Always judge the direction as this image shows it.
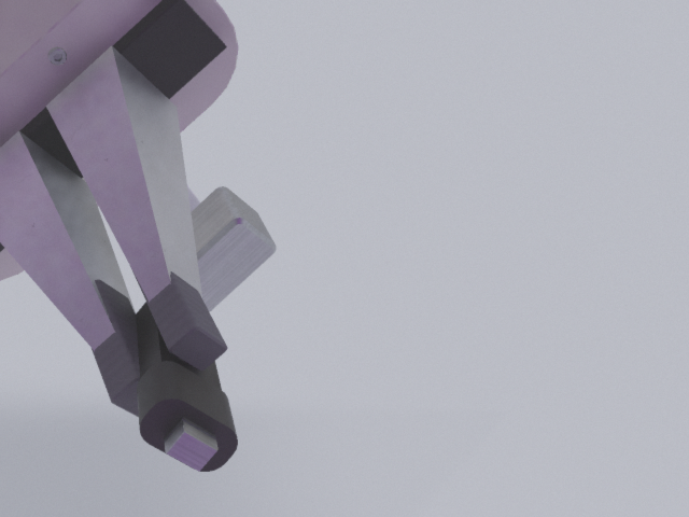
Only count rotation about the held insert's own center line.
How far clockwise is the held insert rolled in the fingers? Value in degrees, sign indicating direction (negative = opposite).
-9
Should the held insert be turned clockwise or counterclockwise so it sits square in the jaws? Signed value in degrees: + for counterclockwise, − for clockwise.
-9
